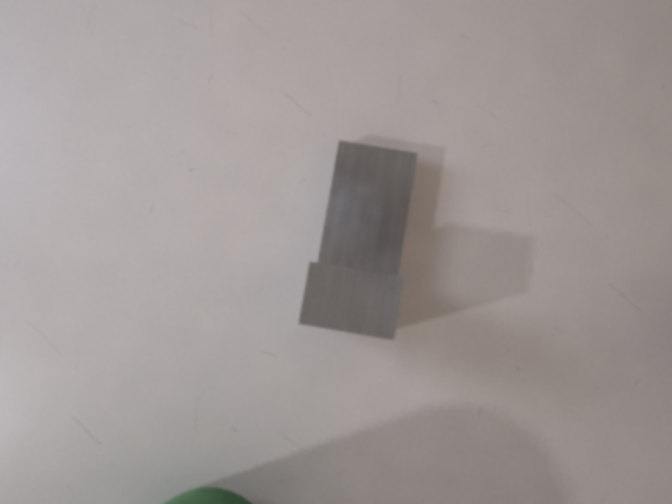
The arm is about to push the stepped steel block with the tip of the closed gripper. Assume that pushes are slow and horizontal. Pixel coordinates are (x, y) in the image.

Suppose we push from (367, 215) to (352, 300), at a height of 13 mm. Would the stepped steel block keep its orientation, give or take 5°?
Yes

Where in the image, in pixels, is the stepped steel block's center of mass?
(358, 264)
